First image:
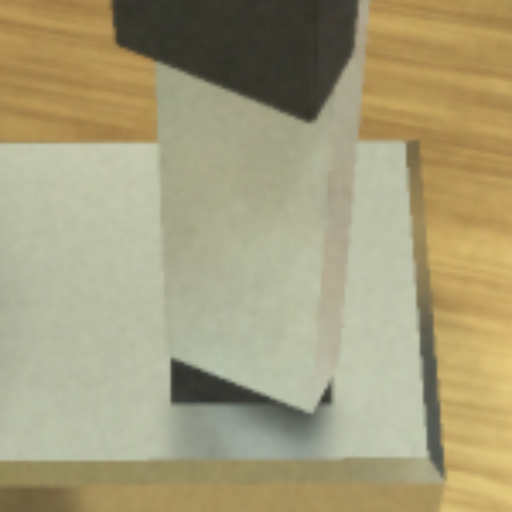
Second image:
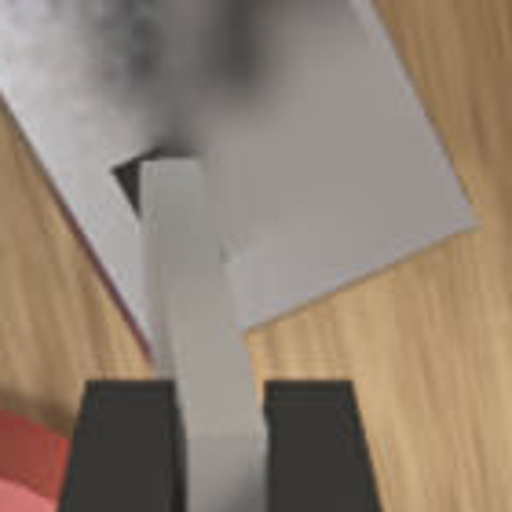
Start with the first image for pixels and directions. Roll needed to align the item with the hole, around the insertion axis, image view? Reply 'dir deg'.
ccw 26.6
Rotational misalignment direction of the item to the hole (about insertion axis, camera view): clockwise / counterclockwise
clockwise
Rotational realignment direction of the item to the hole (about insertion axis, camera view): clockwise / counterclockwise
counterclockwise
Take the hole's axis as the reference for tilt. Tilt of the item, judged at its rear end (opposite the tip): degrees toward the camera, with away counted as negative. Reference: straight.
-4.0°
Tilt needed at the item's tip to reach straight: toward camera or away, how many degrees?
Away, 4.0°
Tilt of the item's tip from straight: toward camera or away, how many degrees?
Toward, 4.0°
